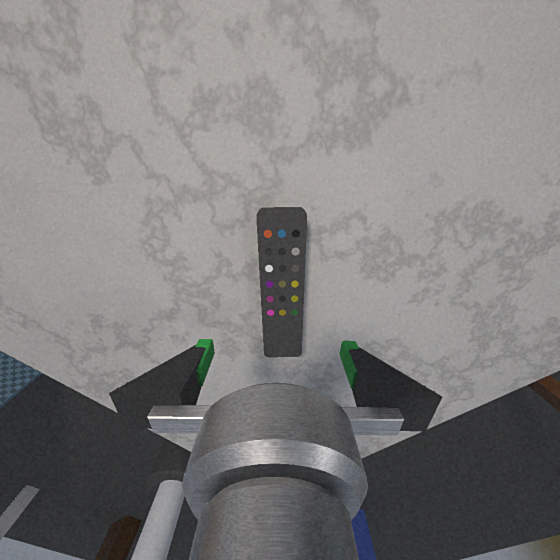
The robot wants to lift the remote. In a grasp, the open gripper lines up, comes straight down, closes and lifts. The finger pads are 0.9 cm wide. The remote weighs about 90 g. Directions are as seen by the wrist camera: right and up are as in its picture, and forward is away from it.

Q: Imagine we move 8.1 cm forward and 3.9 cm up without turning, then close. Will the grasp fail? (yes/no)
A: no

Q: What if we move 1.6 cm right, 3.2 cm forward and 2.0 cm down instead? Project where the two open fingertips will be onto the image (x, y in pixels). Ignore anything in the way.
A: (247, 359) and (349, 360)

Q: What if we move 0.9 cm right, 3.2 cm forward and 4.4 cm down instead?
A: (237, 390) and (340, 391)
